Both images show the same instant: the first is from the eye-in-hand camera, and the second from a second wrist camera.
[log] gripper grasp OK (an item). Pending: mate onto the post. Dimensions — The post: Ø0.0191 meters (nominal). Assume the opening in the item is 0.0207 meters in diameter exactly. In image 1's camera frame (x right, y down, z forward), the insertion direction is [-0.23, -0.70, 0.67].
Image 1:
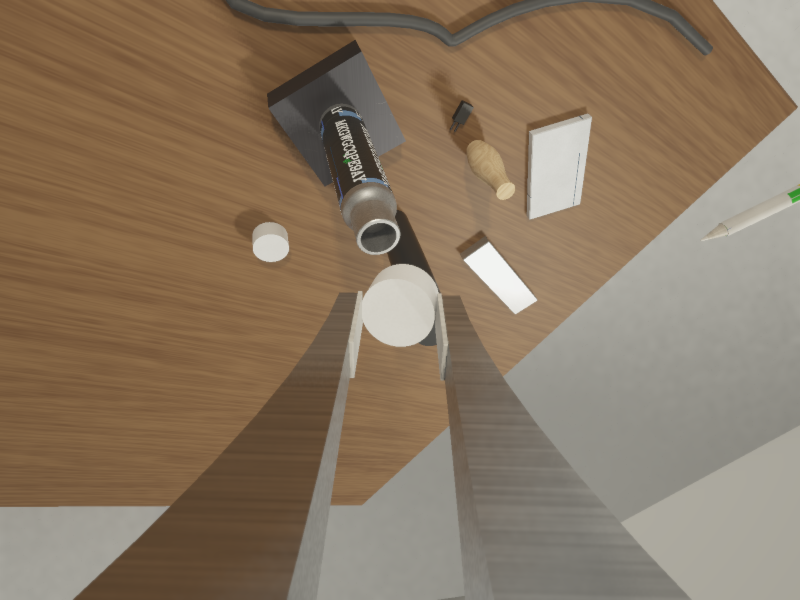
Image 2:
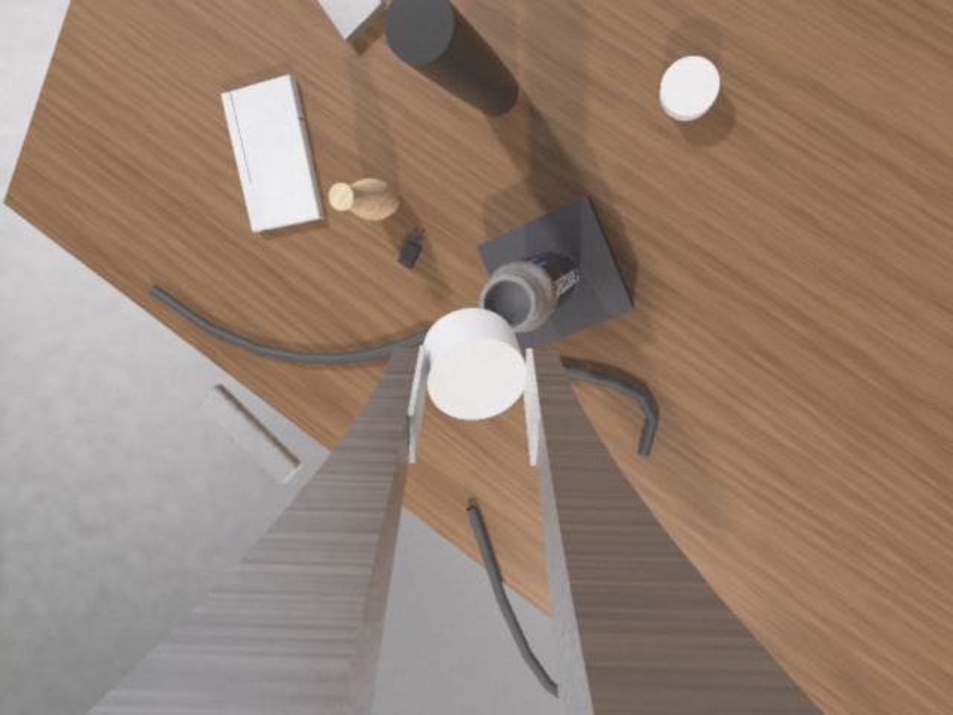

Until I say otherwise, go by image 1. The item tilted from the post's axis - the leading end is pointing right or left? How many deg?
Right, 17°
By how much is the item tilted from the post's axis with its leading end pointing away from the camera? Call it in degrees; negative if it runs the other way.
28
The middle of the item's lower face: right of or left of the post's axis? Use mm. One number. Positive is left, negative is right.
-2.2
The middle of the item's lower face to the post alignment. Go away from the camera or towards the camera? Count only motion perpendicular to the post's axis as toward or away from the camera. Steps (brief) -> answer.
Image 1: leading end at (404, 296), post at (378, 237)
Image 2: leading end at (469, 348), post at (506, 304)
Let g be the gap along the axis, d the offset away from image 1's camera, and s the offset to the right in image 1
s ≈ 2.2 mm
In image 1 it looks 22.3 mm out along the axis: 0.64 g + 0.77 d - 0.01 s = 22.3
In image 2 it looks 5.0 mm across the axis (down is positive): -0.95 d - 0.32 s = 5.0
Solving: g = 42.1 mm, d = -6.0 mm
Answer: Away
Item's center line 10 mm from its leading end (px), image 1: (399, 308)
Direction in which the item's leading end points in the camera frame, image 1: [0.17, -0.40, 0.90]
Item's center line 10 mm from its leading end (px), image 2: (475, 370)
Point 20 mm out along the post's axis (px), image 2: (492, 313)
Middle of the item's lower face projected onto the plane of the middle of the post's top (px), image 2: (504, 323)
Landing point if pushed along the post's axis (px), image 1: (380, 225)
